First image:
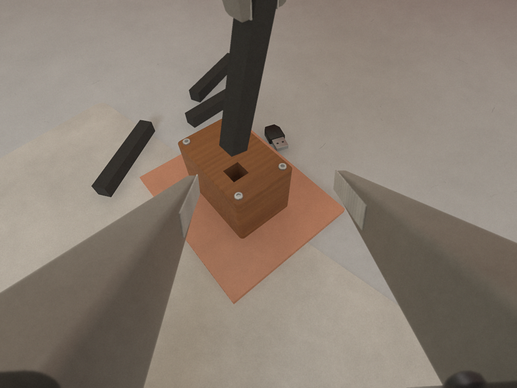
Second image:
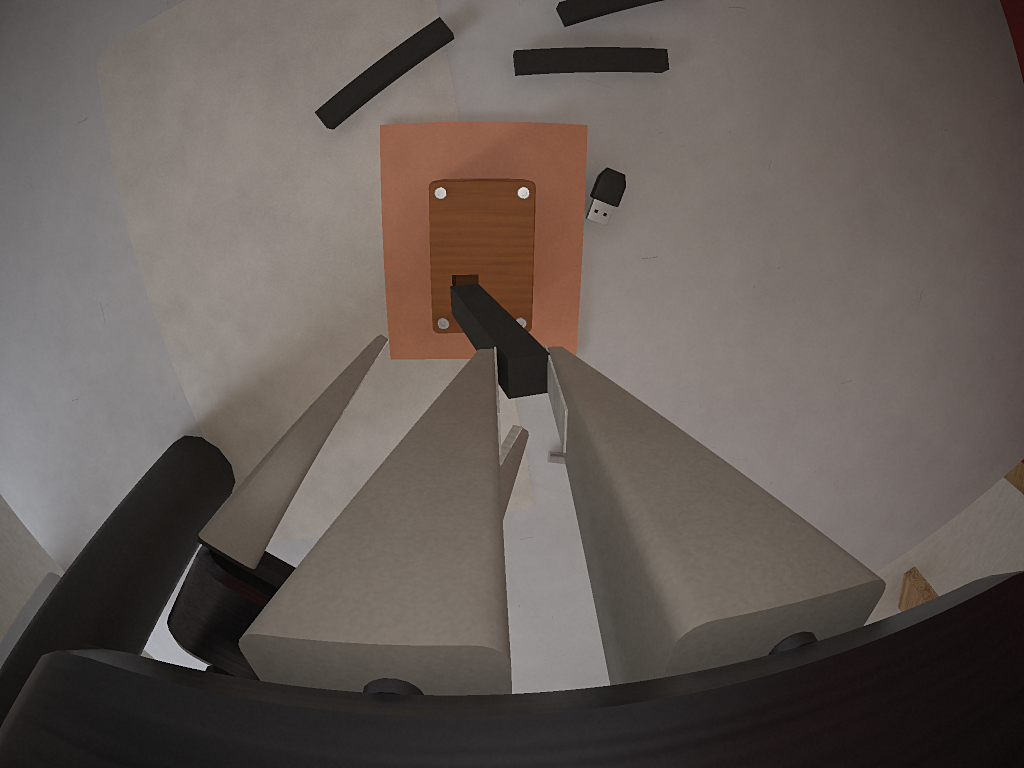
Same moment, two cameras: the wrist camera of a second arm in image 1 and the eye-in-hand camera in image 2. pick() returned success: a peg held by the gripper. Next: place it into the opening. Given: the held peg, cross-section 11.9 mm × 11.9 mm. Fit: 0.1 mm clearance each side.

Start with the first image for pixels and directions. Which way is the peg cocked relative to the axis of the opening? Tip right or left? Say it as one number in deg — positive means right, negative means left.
-13
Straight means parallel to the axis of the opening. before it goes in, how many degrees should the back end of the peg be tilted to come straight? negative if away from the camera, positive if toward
+7°
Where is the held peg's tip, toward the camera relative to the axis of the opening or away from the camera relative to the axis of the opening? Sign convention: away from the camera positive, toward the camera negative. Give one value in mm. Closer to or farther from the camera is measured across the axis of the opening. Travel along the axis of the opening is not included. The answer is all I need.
0.7
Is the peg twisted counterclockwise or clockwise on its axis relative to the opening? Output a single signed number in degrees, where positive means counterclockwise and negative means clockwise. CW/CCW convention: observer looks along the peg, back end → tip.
2
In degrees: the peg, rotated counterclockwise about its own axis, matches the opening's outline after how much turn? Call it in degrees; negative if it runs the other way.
-2
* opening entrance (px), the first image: [235, 171]
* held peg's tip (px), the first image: [233, 148]
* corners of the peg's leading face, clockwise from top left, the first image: [219, 145], [234, 139], [247, 150], [231, 156]
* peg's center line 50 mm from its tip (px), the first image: [246, 62]
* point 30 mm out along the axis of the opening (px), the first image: [231, 138]
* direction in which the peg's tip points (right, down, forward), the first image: [-0.20, 0.68, 0.71]
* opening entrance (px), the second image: [465, 287]
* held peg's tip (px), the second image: [464, 298]
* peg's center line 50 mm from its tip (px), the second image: [497, 338]
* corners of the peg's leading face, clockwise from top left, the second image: [450, 286], [478, 283], [479, 310], [451, 313]
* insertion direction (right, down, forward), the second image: [-0.05, -0.42, 0.91]
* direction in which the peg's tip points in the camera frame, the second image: [-0.30, -0.41, 0.86]
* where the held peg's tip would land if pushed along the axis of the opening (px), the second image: [466, 286]
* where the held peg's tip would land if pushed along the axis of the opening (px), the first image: [236, 171]
